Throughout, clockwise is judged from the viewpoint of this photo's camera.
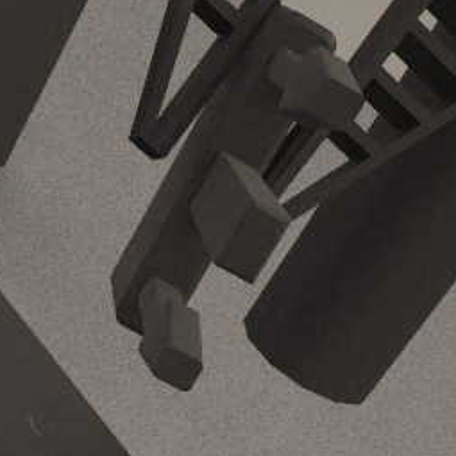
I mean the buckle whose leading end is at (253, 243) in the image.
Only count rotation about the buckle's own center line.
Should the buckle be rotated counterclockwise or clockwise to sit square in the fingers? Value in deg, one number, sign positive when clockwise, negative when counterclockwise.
12
